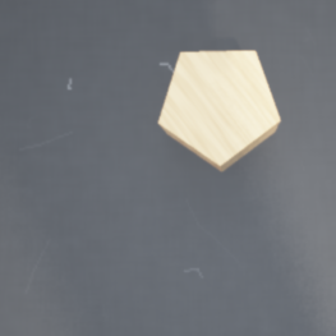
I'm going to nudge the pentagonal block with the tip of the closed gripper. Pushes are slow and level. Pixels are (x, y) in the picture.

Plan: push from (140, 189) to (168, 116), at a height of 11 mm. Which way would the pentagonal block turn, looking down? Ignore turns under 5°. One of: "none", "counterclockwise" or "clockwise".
clockwise
